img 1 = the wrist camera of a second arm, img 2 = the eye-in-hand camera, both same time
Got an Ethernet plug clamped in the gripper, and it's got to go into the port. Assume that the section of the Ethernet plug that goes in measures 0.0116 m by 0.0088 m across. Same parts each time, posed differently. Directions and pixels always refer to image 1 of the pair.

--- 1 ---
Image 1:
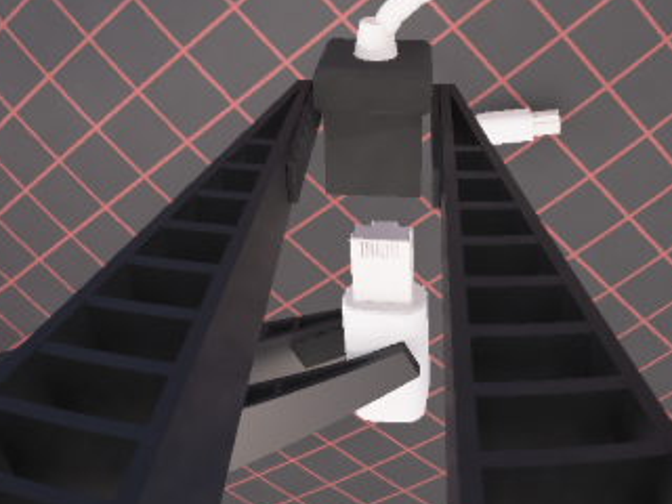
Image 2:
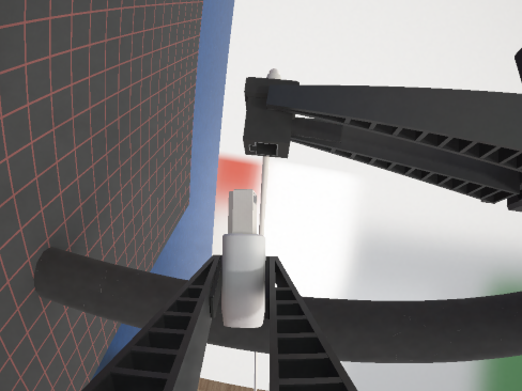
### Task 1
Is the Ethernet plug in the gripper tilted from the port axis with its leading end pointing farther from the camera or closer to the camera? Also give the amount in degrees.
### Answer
Farther, 4.9°

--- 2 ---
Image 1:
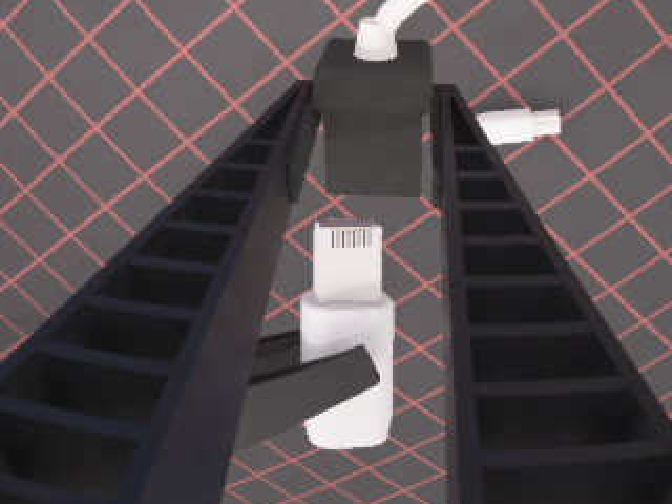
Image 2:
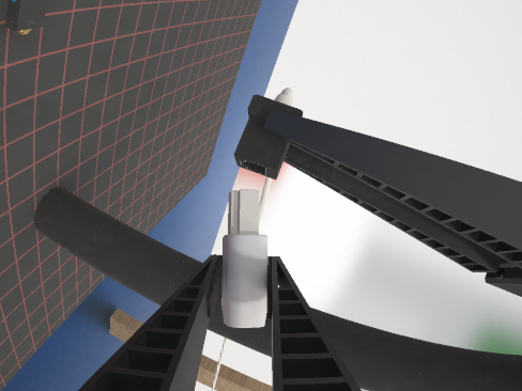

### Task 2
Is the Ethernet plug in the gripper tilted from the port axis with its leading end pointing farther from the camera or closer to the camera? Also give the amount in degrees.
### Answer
Farther, 19.8°

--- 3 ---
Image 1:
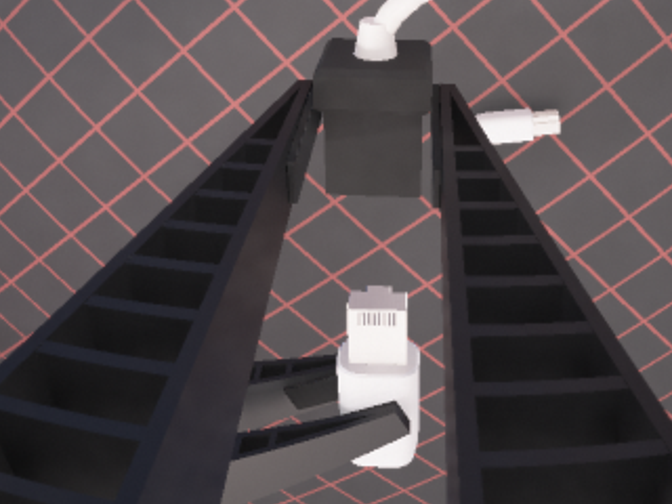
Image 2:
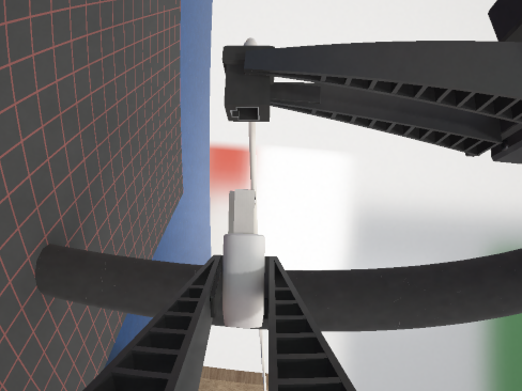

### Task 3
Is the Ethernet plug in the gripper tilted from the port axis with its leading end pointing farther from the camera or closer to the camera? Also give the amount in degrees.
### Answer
0.0°

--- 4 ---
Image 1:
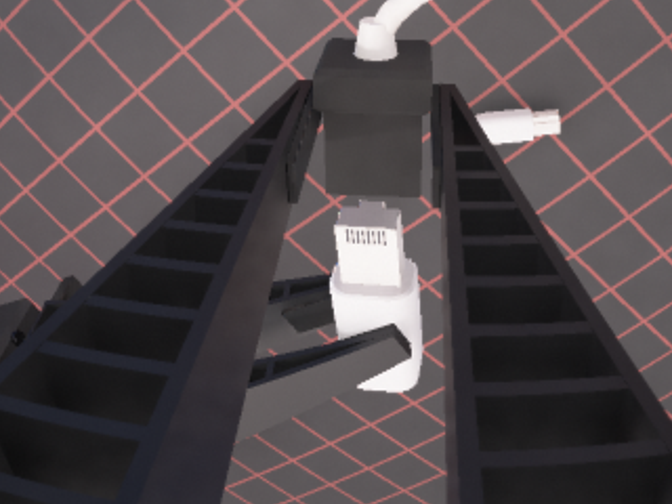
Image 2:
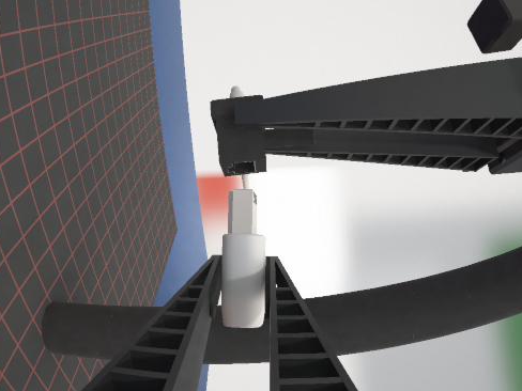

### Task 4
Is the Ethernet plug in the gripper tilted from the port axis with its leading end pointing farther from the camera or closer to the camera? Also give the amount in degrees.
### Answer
Closer, 7.3°

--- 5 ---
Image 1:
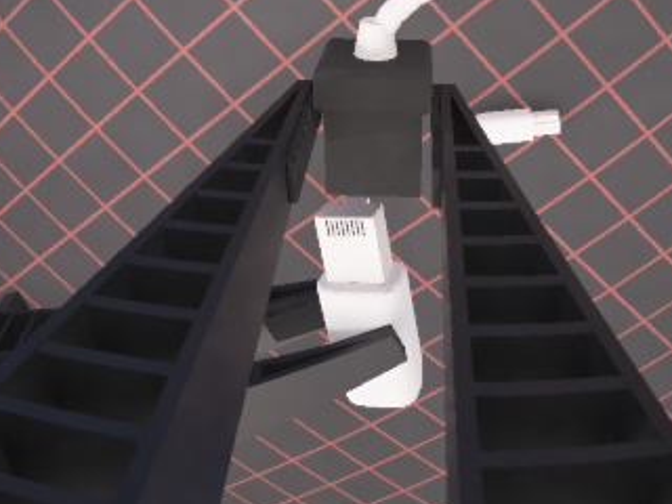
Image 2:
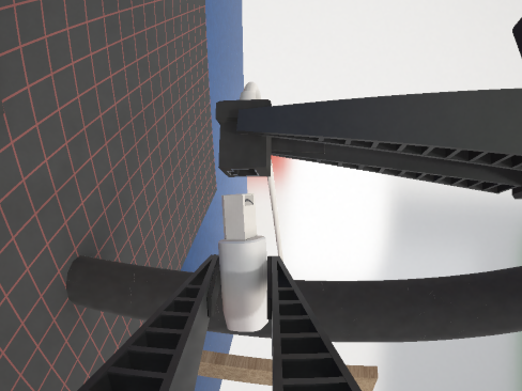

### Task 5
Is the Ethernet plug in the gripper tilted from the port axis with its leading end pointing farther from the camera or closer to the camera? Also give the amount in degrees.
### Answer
Farther, 3.7°

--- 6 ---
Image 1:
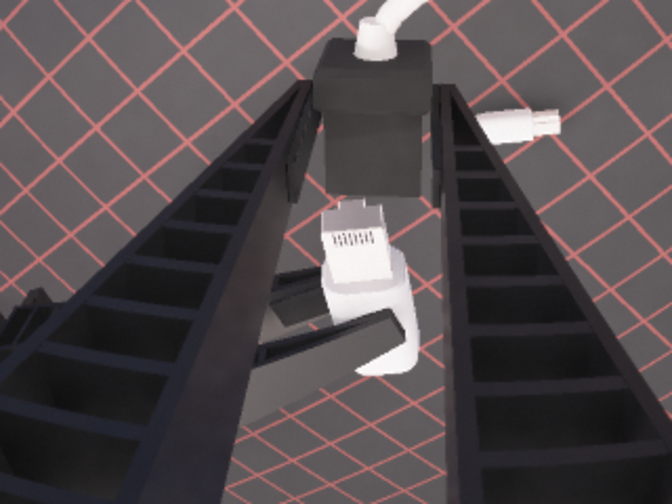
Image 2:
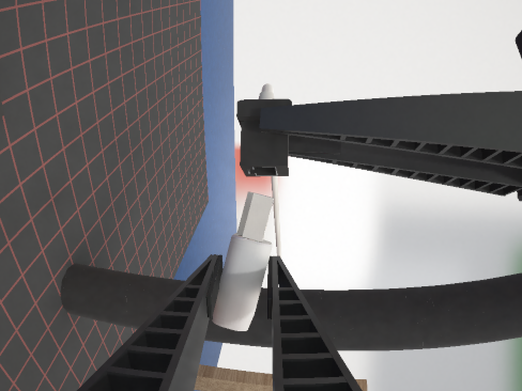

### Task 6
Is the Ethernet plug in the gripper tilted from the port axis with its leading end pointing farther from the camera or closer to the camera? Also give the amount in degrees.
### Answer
Closer, 14.1°
